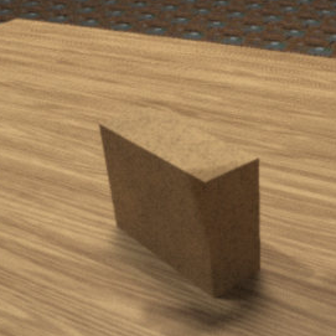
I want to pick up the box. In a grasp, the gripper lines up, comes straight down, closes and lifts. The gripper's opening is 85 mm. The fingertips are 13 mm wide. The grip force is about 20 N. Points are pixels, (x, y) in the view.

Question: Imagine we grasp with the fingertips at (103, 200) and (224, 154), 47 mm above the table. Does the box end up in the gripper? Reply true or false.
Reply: true
